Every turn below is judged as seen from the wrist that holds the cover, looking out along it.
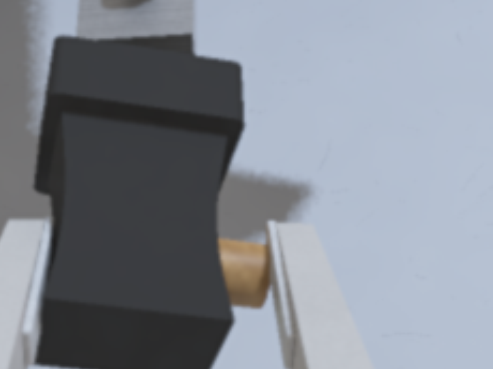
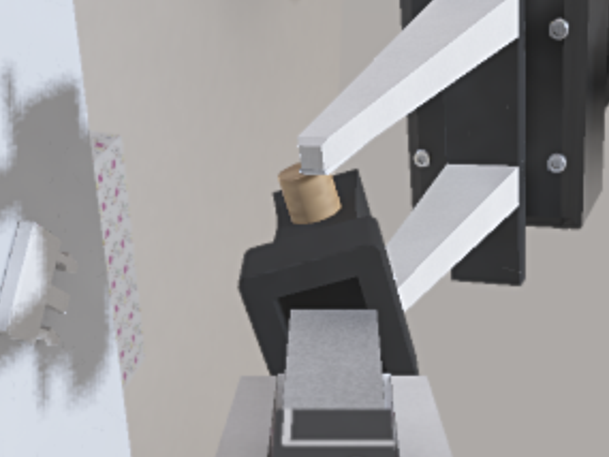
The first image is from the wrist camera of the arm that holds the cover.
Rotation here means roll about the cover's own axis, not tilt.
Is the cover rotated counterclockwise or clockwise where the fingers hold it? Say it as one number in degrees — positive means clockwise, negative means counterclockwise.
11

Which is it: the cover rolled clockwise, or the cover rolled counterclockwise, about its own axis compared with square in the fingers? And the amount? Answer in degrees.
11° clockwise
